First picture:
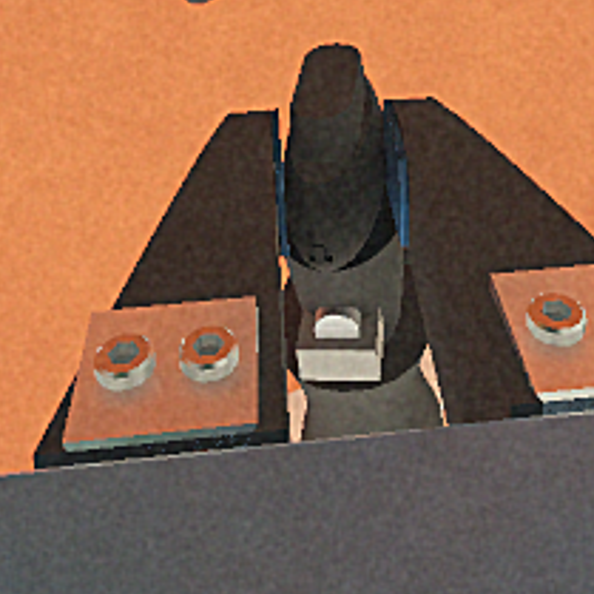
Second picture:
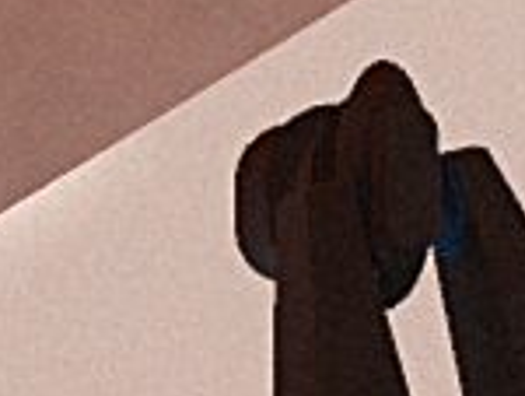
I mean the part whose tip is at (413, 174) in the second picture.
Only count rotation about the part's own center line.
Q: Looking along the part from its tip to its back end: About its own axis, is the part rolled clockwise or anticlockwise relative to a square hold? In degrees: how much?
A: 12 degrees clockwise
